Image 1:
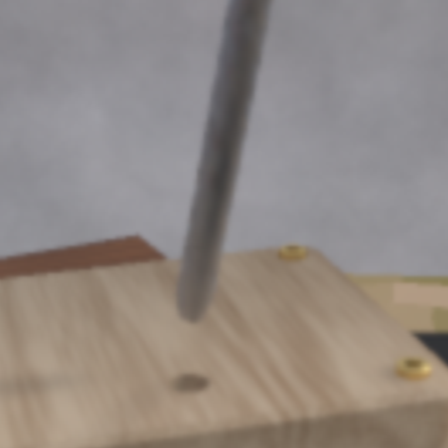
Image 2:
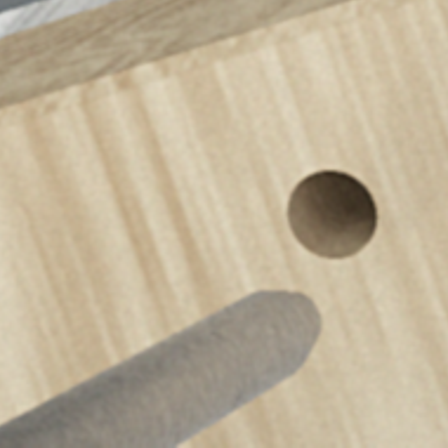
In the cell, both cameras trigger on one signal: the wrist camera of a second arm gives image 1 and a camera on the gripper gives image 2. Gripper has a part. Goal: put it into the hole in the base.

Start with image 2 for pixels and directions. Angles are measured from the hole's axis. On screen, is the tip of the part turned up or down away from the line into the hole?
down

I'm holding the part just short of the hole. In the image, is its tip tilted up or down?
Down

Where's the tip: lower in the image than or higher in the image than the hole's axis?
lower

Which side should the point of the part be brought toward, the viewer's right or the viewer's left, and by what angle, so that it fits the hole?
The viewer's left, 10.5°

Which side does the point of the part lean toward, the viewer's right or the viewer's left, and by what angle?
The viewer's right, 10.5°

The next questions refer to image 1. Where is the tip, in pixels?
(190, 315)

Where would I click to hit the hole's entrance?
(189, 383)

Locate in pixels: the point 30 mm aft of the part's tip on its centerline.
(237, 68)

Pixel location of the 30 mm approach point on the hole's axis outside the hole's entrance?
(184, 133)

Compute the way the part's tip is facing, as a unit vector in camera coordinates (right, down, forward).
[-0.12, 0.81, 0.57]

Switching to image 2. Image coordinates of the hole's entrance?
(332, 214)

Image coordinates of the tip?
(293, 321)

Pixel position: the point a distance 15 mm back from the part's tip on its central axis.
(143, 407)

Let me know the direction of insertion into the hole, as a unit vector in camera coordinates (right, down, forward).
[0.13, -0.14, 0.98]

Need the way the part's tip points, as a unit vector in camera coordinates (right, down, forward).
[0.31, -0.02, 0.95]

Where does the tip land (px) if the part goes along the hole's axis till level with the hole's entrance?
(331, 266)

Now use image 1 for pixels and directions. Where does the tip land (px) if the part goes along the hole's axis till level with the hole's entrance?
(191, 372)

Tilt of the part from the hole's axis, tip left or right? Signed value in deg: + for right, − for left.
-10.0

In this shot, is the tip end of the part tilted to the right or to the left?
It's tilted to the left.
